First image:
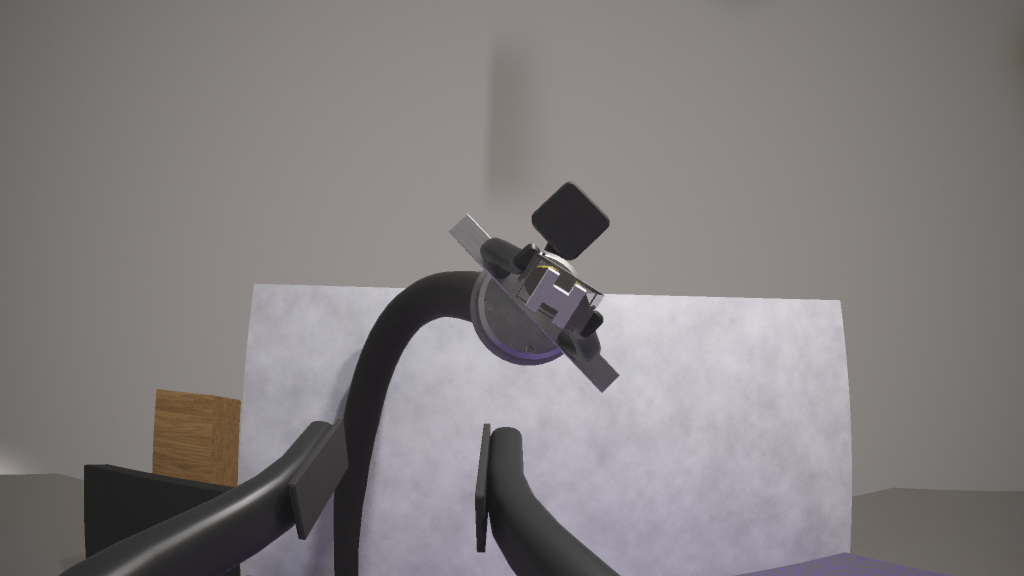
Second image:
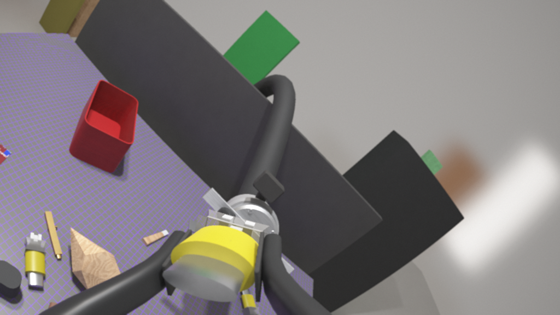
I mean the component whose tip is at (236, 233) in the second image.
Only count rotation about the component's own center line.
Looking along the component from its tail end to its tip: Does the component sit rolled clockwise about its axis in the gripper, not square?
Yes
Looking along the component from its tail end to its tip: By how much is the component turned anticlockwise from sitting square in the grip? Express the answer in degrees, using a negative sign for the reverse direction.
-15
